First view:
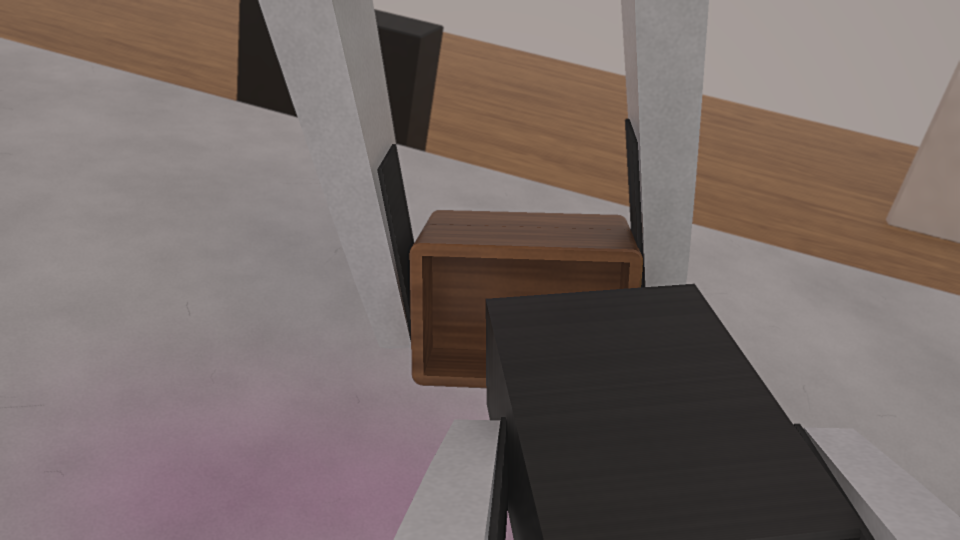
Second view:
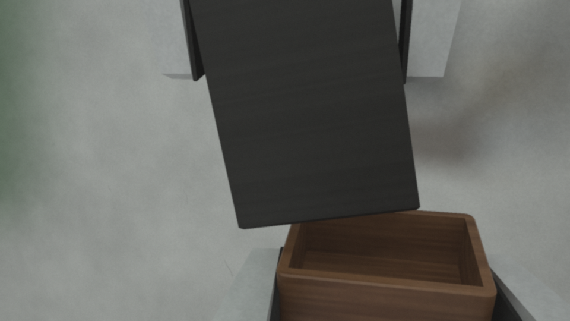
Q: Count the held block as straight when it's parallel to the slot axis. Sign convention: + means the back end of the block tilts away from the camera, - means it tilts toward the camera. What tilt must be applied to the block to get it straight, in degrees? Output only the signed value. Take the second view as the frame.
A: -13
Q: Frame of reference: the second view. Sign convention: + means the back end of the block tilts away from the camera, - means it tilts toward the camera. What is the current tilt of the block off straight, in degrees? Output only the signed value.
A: +13
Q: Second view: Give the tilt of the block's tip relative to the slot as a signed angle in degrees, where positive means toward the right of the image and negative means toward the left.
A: +11°
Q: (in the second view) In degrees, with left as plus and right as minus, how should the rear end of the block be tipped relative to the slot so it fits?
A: -11°
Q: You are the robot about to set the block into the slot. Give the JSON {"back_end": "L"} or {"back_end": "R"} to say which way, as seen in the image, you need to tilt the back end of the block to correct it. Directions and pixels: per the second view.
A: {"back_end": "R"}
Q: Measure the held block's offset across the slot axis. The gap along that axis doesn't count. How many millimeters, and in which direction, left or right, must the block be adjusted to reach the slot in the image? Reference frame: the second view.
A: 12 mm, right
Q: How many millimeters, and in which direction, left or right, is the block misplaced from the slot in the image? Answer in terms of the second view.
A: 12 mm, left
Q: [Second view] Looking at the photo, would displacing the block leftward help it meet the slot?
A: No
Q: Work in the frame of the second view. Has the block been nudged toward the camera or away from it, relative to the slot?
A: Away from it
